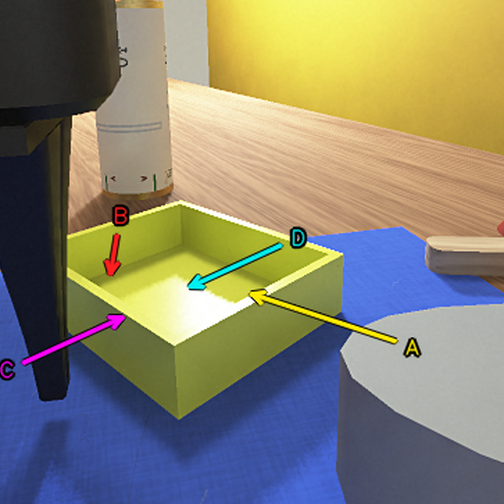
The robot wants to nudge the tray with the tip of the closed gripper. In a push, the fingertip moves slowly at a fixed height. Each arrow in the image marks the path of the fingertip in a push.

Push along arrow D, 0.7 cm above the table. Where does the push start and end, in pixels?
From [280, 245] to [190, 286]

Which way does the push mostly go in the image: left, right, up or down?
left

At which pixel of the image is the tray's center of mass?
[180, 288]

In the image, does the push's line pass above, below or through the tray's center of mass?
Through it

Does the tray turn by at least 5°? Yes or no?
No
